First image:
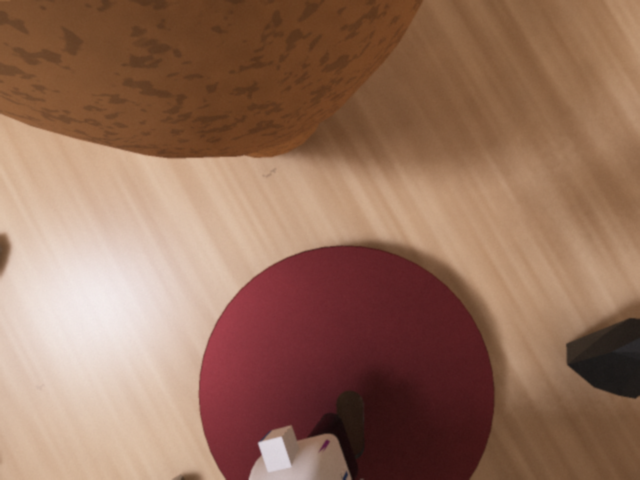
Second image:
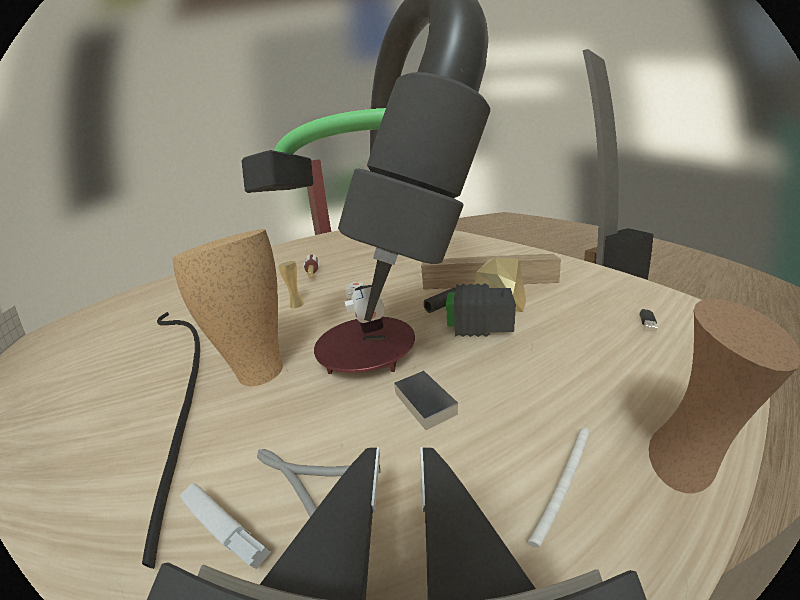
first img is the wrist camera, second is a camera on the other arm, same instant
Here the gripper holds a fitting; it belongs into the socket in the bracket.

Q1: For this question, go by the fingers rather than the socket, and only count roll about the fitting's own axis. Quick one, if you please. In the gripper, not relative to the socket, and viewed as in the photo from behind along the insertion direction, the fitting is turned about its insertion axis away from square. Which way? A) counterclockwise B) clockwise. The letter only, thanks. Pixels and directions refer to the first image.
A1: A
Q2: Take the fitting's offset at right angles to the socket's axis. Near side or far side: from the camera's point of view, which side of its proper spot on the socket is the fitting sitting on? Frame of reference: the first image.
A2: Far side
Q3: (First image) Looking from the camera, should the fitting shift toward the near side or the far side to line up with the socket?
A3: Near side
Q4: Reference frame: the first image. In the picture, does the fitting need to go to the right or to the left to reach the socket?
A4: It needs to go to the right.
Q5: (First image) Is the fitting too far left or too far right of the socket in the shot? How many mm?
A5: Left, 3.2 mm
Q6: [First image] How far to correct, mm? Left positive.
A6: -3.2 mm
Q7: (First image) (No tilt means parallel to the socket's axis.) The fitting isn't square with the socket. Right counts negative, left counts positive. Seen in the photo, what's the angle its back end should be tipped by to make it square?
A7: -17.0°
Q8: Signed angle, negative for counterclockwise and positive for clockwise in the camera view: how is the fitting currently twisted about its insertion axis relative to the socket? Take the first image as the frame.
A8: -19.2°
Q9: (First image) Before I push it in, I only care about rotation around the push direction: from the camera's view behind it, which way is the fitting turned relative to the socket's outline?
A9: Counterclockwise
